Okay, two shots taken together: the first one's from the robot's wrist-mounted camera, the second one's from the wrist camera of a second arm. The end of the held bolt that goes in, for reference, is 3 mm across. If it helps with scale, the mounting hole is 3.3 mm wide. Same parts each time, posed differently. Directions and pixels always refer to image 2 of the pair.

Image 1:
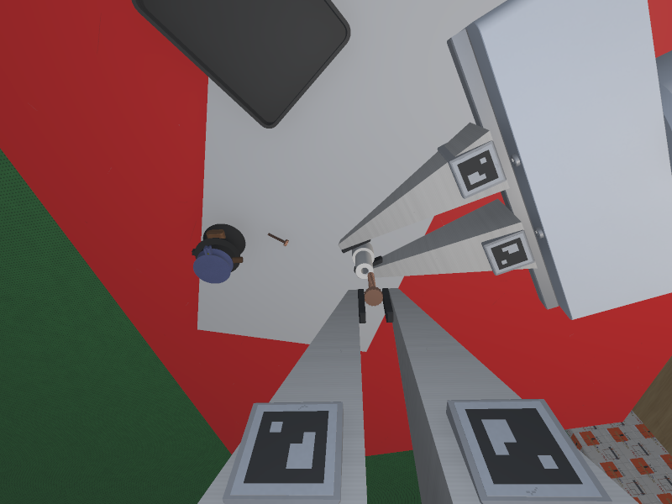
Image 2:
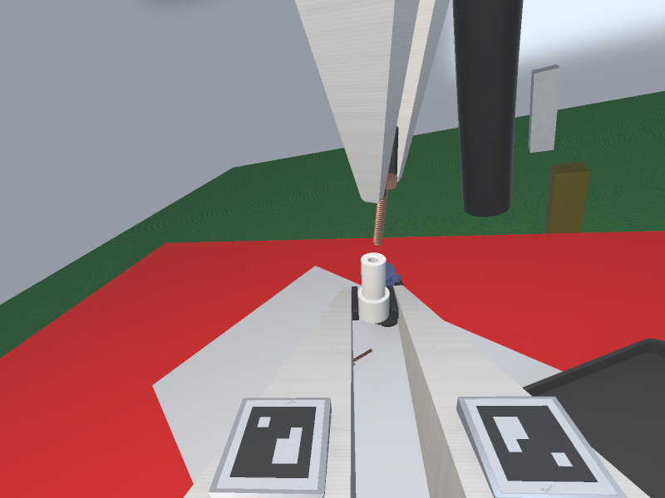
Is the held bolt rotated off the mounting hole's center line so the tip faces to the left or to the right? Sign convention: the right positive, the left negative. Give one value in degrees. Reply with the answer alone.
-5
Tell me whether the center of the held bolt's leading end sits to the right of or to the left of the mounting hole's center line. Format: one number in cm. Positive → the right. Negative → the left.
0.1
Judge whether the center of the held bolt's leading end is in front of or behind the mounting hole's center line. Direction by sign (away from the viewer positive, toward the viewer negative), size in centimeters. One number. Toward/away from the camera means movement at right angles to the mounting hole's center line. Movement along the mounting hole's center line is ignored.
-0.3
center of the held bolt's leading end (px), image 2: (377, 242)
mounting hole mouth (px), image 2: (373, 259)

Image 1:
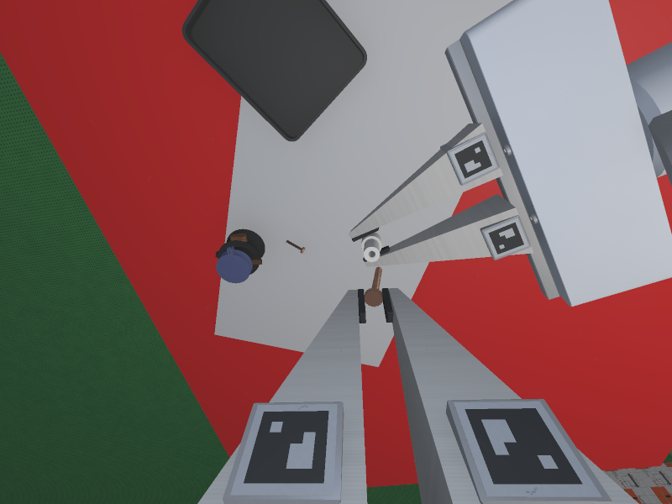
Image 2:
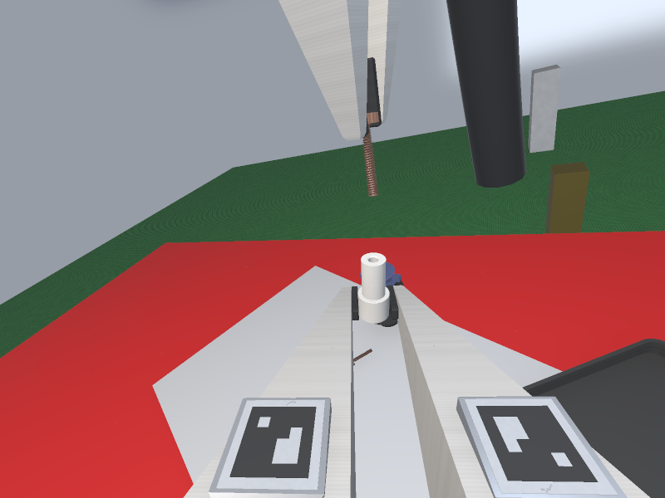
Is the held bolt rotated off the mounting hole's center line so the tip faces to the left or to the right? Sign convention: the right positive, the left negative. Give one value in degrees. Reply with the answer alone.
6
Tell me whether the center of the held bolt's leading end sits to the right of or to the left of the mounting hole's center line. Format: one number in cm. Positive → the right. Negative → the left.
0.0
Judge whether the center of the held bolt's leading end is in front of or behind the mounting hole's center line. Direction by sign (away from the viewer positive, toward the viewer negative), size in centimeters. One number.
-0.3
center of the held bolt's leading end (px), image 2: (373, 195)
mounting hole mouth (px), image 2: (373, 259)

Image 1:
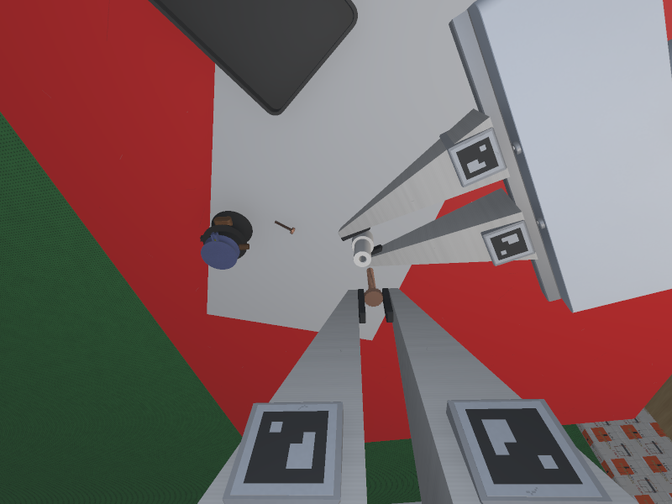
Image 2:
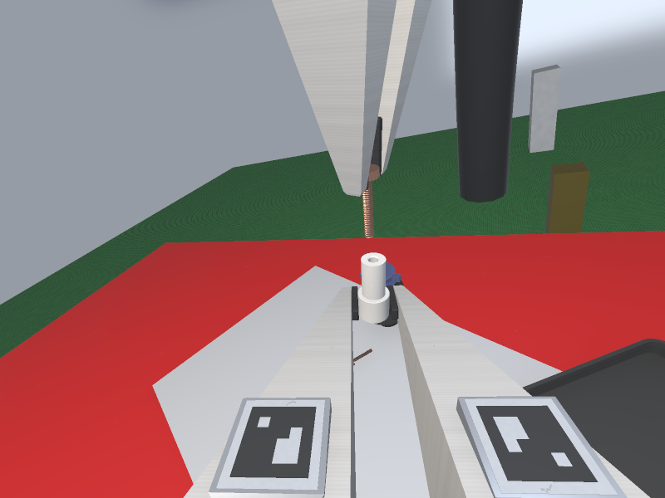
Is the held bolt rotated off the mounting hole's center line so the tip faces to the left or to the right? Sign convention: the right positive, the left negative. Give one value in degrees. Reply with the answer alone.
2
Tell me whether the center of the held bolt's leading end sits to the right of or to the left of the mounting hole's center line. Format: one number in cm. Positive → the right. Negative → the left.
-0.1
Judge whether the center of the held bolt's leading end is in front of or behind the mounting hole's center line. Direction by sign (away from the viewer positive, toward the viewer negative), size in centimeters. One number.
-0.3
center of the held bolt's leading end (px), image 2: (369, 235)
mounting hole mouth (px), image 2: (373, 259)

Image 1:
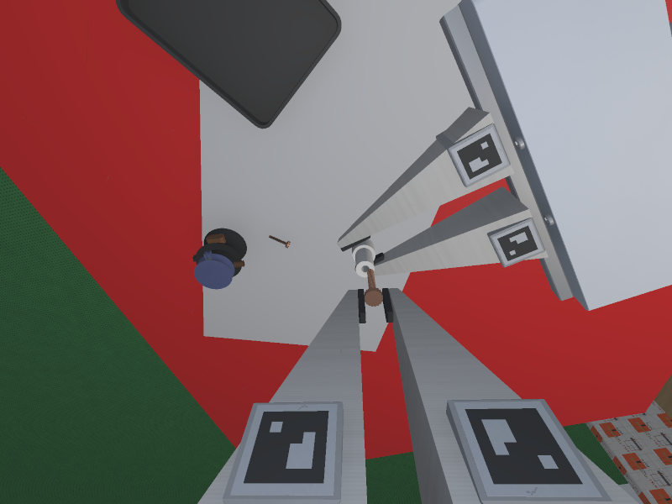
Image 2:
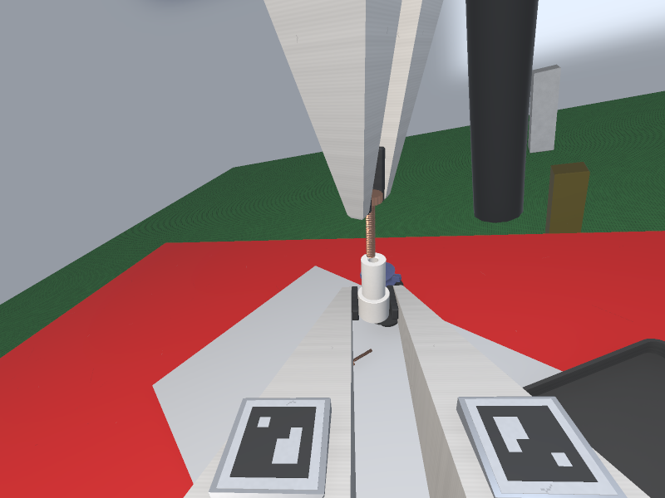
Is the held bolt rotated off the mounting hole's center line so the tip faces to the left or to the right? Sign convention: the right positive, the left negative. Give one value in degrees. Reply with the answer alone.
0
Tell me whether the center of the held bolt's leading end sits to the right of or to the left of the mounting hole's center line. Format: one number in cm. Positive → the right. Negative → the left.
-0.1
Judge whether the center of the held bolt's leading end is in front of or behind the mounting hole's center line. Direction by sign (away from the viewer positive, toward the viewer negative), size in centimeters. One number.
-0.2
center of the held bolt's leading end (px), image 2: (370, 255)
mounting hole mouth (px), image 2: (373, 259)
